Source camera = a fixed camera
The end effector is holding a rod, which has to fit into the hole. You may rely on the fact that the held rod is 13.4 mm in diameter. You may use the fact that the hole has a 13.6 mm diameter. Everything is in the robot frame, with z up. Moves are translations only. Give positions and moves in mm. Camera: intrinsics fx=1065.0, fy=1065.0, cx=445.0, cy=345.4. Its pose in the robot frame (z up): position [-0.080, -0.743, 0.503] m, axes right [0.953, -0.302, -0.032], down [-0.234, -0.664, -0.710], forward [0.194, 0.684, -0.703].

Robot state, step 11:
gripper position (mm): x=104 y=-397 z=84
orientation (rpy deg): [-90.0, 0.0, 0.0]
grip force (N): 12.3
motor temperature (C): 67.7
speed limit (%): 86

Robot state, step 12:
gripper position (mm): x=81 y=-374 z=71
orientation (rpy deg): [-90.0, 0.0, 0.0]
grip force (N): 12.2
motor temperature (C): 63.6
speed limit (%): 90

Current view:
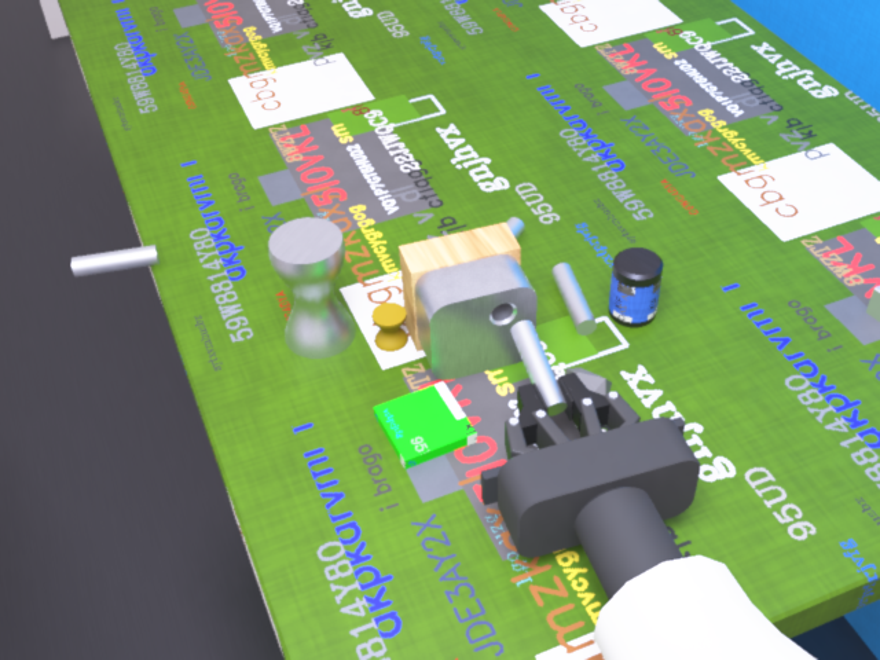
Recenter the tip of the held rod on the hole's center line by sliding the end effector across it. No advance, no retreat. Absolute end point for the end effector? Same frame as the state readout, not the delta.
x=76 y=-374 z=68

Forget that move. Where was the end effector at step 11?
x=104 y=-397 z=84

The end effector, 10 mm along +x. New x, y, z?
x=91 y=-374 z=71

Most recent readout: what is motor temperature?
63.6 C
